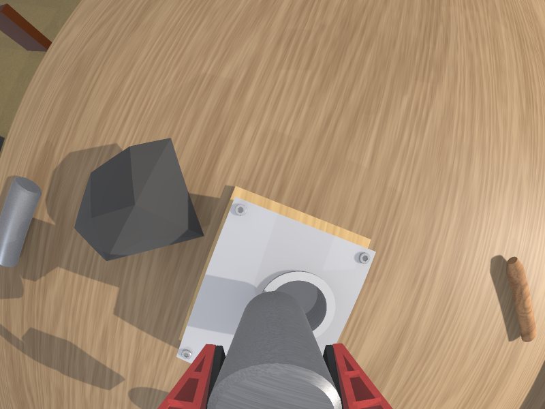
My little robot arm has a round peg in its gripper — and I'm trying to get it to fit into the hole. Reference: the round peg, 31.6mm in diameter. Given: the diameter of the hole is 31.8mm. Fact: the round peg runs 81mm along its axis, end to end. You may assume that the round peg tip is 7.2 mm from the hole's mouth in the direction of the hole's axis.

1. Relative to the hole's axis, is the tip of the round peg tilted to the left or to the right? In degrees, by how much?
0°

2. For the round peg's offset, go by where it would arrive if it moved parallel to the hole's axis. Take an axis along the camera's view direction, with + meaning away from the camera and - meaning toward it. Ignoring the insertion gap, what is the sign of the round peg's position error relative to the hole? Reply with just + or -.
+

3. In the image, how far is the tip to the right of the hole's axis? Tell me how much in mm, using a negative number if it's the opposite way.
-12.8

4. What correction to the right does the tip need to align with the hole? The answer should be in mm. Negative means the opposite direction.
12.8
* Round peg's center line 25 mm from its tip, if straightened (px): [274, 340]
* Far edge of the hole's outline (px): [301, 335]
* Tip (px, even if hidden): [274, 320]
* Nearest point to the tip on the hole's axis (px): [298, 313]

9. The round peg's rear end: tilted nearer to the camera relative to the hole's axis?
Yes

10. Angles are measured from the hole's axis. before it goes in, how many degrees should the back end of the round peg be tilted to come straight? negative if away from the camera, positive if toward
-3°
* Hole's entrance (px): [297, 309]
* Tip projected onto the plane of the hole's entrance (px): [273, 315]
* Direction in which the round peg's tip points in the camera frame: [0.00, 0.11, 0.99]
